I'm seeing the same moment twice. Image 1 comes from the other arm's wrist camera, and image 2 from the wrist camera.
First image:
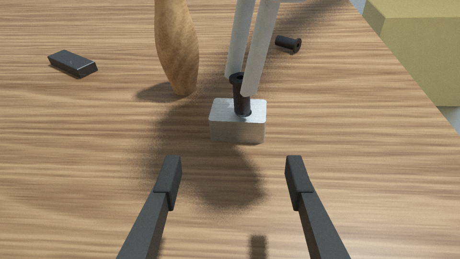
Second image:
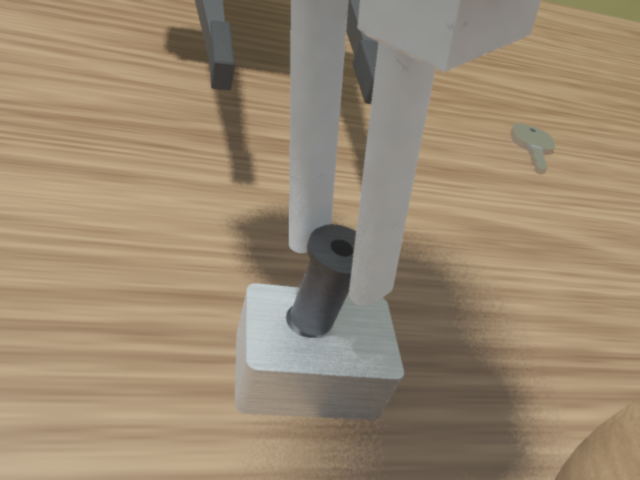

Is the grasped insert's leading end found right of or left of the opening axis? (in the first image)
Left
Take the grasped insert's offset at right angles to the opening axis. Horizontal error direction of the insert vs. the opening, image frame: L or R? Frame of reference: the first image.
L
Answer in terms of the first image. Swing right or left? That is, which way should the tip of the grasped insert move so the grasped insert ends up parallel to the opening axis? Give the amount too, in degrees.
Left, 1.4°
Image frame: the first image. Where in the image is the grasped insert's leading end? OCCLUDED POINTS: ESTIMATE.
(242, 110)
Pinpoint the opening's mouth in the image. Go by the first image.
(243, 112)
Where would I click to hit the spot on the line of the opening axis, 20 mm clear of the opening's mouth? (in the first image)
(243, 88)
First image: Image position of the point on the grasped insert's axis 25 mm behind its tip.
(240, 78)
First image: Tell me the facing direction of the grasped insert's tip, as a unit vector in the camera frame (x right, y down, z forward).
[0.06, 0.78, 0.62]
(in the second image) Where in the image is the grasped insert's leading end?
(312, 317)
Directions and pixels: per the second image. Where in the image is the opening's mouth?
(307, 320)
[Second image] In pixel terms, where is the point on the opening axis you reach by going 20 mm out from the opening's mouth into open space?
(327, 265)
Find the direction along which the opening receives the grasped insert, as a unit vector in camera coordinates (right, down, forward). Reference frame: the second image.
[-0.24, 0.73, 0.63]
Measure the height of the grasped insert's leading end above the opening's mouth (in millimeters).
1.4 mm
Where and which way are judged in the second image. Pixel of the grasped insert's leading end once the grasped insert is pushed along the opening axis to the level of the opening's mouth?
(310, 320)
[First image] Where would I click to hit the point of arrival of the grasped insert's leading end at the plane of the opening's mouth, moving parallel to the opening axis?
(242, 111)
